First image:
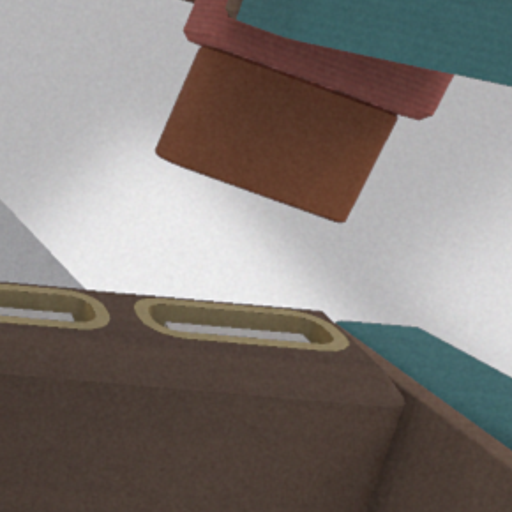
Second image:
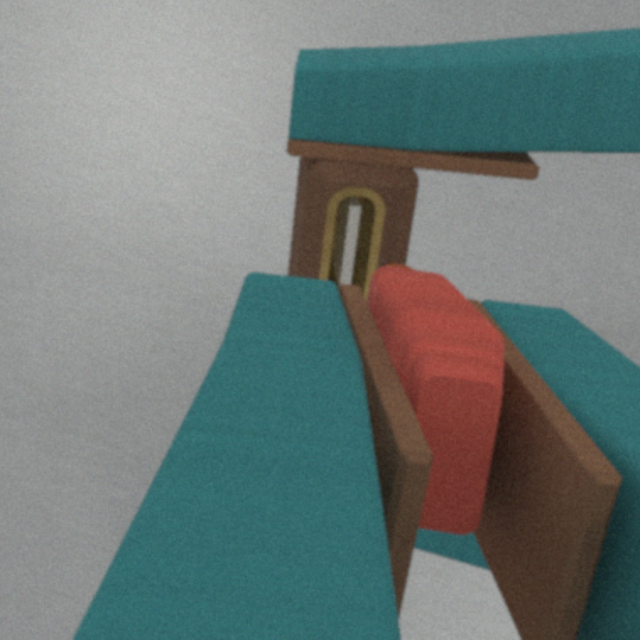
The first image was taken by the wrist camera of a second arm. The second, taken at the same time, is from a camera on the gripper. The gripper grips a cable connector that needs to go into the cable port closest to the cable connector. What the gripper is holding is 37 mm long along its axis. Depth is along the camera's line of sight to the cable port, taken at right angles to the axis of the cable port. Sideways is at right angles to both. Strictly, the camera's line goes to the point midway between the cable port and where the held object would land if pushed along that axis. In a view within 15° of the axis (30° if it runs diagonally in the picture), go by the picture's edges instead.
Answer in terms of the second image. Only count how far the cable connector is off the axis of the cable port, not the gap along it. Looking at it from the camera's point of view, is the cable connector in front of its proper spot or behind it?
behind
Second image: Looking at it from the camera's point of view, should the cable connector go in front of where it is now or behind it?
front
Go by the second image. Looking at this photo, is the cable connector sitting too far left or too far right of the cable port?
It's sitting too far right.
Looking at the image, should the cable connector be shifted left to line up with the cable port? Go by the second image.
Yes
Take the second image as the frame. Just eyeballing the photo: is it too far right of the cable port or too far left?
It's too far right.
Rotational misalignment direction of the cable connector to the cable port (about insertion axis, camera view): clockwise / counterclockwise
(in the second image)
clockwise
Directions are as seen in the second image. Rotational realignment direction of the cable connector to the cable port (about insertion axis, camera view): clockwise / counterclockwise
counterclockwise
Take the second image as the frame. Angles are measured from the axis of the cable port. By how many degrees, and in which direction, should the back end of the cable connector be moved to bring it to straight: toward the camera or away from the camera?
14°, away from the camera
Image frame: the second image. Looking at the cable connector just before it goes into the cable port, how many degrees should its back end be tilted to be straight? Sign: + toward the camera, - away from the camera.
-14°
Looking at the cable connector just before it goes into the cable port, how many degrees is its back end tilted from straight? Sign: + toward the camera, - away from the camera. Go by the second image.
+14°
